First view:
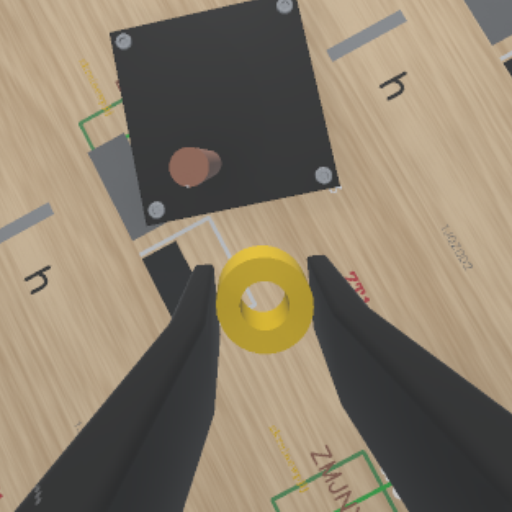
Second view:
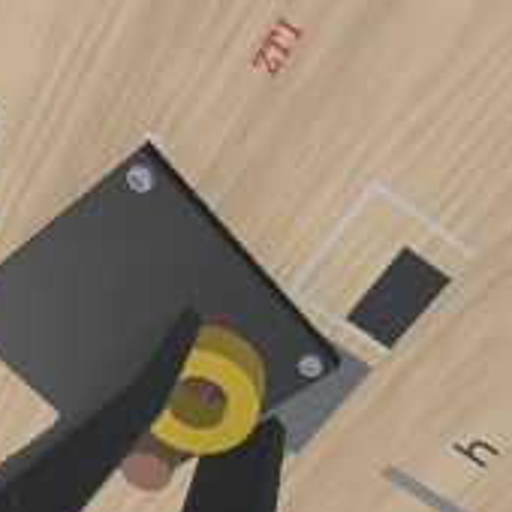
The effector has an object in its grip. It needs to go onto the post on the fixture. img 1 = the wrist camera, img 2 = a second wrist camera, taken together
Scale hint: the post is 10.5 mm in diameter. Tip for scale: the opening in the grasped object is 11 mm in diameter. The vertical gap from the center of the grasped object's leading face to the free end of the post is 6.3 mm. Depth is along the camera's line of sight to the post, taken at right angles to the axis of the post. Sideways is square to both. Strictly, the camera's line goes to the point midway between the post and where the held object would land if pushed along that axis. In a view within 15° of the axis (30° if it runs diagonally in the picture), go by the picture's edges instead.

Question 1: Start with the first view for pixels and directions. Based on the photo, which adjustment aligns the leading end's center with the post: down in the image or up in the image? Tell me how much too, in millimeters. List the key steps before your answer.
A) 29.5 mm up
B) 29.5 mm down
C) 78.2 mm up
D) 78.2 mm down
Leading end at (262, 289), post at (189, 166)
Gap along the axis ≈ 6.3 mm
Pushed straight on, it lands at (261, 282)
Its miss has a component of 114.9 px down in the image
Scale that way ≈ 3.9 px/mm
Offset = 114.9 / 3.9 = 29.5 mm
Answer: A

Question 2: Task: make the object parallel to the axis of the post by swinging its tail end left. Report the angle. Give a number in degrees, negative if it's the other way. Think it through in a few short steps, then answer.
Leading end at (262, 289)
10 mm back along its center line: (264, 306)
If it were straight, that would be at (263, 301)
The difference has a component of 0.9 px right
At about 4.53 px/mm, that's 0.9 / 4.53 = 0.2 mm
Its tail end leans asin(0.2 / 10) = 1° that way, so its leading end points left
Answer: 1

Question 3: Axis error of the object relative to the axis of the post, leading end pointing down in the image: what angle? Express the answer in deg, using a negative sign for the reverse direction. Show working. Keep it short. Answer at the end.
Leading end at (262, 289)
10 mm back along its center line: (264, 306)
If it were straight, that would be at (263, 301)
The difference has a component of 4.6 px down in the image
At about 4.64 px/mm, that's 4.6 / 4.64 = 1.0 mm
Its tail end leans asin(1.0 / 10) = 6° that way, so its leading end points up in the image
Answer: -6

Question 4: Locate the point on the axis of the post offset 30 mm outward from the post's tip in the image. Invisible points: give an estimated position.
(170, 169)

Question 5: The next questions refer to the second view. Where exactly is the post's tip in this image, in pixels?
(146, 472)

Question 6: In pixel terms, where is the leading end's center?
(208, 376)

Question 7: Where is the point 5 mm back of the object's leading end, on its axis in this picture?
(203, 389)

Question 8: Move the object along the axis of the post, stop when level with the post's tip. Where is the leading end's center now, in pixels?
(216, 358)

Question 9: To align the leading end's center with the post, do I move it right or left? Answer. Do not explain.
Left

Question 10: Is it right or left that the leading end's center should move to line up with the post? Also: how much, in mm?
2.6 mm left
